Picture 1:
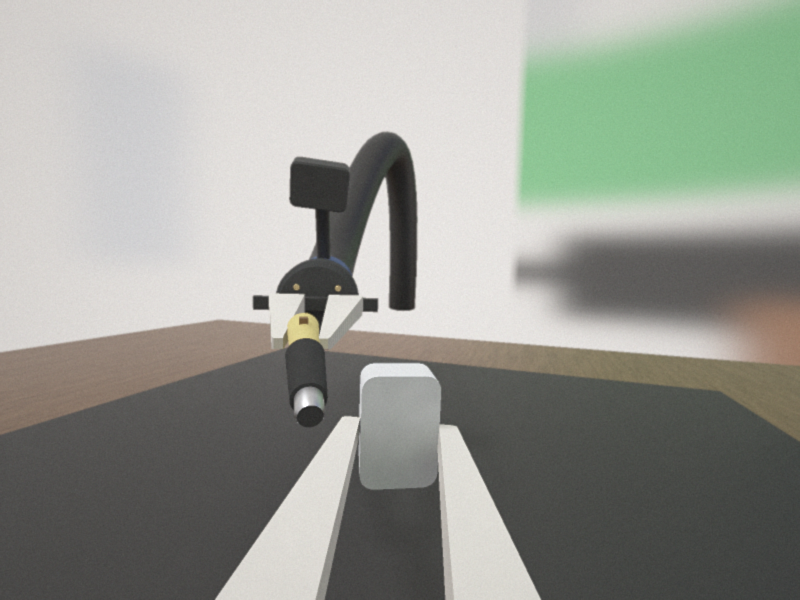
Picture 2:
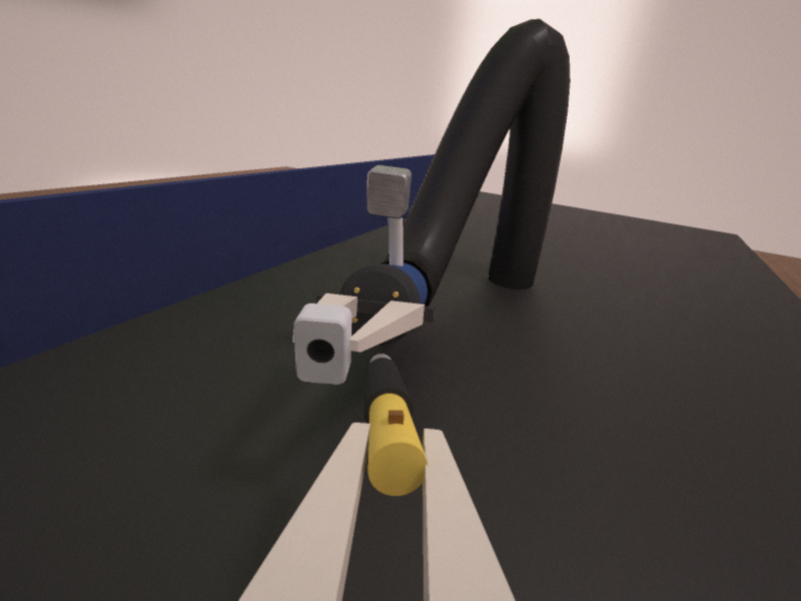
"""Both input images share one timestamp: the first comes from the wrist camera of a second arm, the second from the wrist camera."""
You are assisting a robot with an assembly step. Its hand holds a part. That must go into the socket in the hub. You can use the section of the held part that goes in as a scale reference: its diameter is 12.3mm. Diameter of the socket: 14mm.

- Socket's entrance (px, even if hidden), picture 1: (393, 409)
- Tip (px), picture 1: (310, 416)
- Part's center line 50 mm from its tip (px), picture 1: (305, 358)
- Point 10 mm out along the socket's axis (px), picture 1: (391, 400)
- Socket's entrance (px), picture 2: (320, 351)
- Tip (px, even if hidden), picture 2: (380, 363)
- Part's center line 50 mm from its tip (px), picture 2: (388, 407)
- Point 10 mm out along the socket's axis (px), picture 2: (316, 361)
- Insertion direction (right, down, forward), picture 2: [0.05, -0.42, 0.91]
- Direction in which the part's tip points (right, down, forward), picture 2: [-0.11, -0.21, 0.97]
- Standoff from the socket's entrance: 2 mm
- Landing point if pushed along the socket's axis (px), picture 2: (381, 361)
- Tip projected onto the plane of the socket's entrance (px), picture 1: (309, 418)

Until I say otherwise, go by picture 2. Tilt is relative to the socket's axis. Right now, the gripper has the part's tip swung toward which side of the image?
Left

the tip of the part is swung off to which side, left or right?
left

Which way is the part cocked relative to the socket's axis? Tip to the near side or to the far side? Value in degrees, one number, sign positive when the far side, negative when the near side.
15

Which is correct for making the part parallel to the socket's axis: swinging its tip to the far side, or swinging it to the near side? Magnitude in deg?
Near side, 15°

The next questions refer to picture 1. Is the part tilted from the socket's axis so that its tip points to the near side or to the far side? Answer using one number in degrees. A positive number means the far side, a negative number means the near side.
14

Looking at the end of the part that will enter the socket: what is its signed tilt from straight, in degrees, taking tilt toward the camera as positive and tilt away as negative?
-14°
